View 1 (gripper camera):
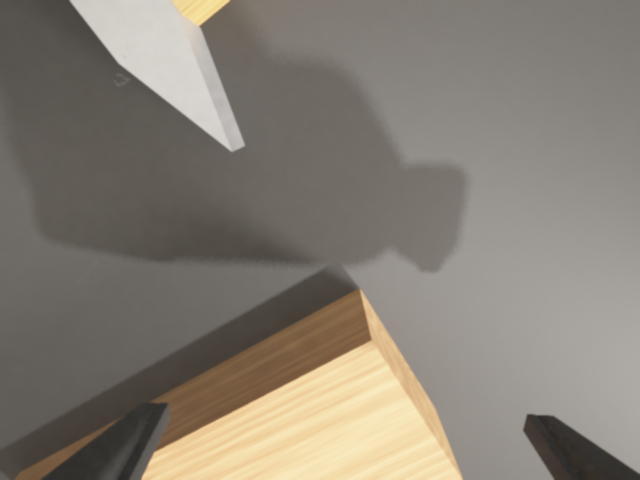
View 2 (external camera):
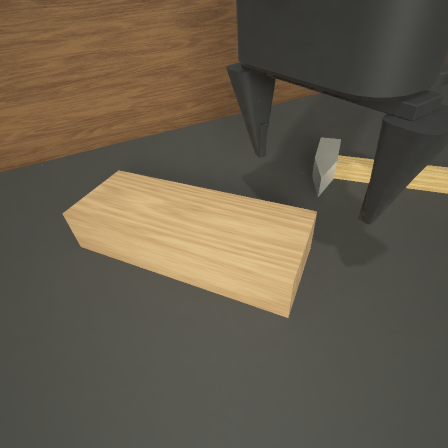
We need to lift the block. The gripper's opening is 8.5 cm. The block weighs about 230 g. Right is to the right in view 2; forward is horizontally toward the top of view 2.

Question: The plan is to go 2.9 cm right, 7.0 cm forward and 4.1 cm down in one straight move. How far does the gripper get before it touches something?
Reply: All the way
